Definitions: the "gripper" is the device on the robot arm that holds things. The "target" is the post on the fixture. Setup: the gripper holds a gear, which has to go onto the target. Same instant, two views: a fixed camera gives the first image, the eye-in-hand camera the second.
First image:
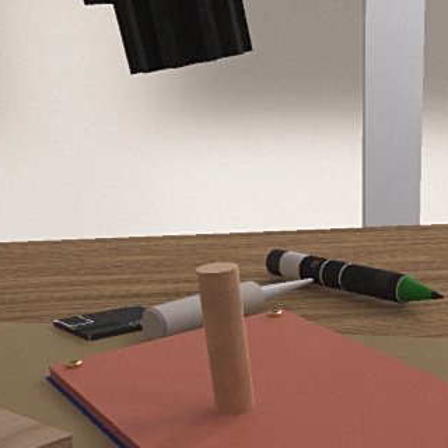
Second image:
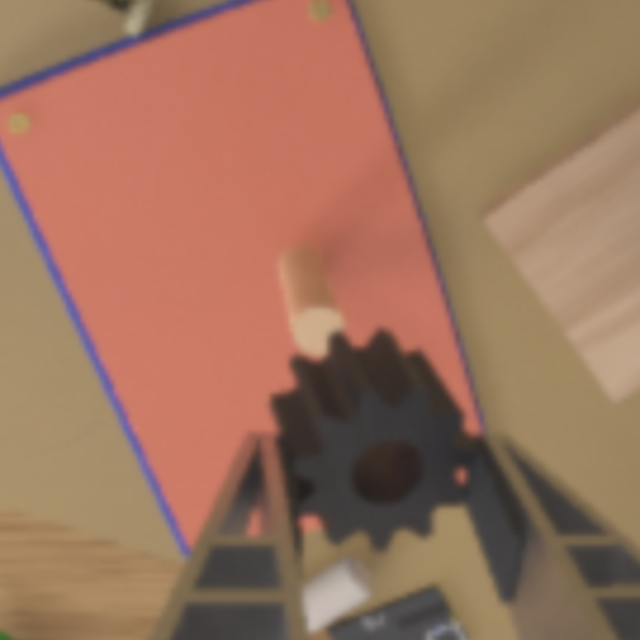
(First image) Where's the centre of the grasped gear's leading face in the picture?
(192,62)
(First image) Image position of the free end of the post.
(216,267)
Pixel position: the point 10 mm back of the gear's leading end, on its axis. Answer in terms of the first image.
(180,10)
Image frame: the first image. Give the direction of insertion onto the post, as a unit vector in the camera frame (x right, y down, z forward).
[0.07, 0.93, 0.36]
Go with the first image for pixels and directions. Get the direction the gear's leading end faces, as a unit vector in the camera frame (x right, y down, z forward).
[0.17, 0.91, 0.37]
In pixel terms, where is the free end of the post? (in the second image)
(319,331)
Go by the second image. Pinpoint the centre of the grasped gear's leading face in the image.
(354,406)
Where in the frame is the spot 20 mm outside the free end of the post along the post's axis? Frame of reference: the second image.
(331,379)
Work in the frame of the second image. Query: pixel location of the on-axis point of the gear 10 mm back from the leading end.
(371,440)
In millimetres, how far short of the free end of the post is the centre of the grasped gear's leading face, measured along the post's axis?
45.3 mm
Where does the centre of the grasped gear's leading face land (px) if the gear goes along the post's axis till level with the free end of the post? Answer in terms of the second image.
(320,290)
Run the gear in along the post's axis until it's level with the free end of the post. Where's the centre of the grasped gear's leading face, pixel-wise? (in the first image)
(219,276)
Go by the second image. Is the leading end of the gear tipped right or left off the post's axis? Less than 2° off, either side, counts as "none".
left
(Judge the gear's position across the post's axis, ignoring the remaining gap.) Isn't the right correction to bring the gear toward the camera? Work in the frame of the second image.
No
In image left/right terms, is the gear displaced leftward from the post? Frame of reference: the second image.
No
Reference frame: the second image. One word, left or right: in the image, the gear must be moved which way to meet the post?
left
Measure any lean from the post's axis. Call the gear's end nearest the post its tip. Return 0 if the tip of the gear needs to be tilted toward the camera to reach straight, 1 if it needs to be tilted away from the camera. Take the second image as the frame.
1
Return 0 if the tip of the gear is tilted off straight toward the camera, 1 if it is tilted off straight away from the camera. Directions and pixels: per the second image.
0
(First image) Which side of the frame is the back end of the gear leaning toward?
Left
